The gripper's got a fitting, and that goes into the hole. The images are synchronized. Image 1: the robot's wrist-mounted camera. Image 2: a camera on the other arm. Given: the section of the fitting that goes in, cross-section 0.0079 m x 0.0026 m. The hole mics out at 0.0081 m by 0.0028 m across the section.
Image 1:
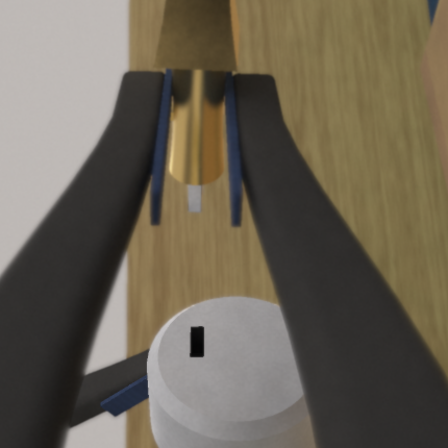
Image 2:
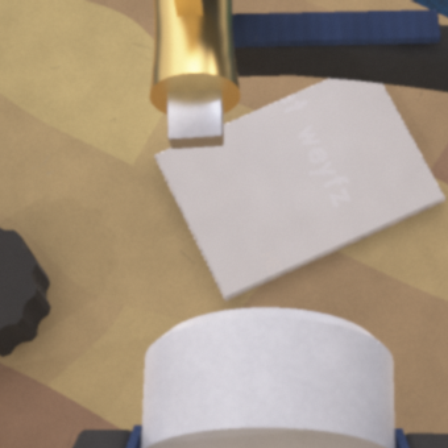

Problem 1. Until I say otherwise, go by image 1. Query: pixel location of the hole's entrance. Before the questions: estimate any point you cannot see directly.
(197, 341)

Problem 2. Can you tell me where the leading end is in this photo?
(196, 201)

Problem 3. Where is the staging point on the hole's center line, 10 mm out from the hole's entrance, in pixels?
(196, 304)

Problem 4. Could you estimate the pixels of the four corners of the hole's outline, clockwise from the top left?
(190, 326), (204, 326), (203, 357), (189, 357)

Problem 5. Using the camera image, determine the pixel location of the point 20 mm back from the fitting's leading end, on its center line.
(198, 107)

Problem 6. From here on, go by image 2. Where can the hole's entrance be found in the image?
(247, 330)

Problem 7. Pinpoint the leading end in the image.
(196, 142)

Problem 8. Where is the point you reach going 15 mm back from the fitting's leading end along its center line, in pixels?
(194, 54)

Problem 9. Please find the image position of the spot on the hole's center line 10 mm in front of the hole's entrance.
(249, 262)

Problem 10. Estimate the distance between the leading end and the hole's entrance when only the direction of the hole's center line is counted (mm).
28.8

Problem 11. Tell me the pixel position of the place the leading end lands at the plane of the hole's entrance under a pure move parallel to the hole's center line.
(190, 329)

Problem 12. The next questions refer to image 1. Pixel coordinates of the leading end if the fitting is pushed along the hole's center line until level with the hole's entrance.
(198, 312)

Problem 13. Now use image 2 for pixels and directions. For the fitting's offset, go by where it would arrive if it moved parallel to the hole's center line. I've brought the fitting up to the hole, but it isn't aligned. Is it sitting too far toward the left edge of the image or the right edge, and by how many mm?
The left edge, 7.8 mm

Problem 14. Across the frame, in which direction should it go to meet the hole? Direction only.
right

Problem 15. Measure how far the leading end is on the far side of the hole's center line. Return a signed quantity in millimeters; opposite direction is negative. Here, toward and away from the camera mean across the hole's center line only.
0.7

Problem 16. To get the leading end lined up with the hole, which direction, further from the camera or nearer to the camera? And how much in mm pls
0.7 mm nearer

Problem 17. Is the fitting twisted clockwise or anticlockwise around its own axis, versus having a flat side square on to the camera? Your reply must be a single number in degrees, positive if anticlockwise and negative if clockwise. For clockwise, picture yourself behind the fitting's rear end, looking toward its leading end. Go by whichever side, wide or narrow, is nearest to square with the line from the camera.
-7

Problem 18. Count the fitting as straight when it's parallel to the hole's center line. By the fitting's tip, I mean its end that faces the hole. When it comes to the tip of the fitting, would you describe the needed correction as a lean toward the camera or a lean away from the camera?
Away

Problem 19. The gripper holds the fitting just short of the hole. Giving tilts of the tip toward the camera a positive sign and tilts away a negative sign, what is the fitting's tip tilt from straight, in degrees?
+2°
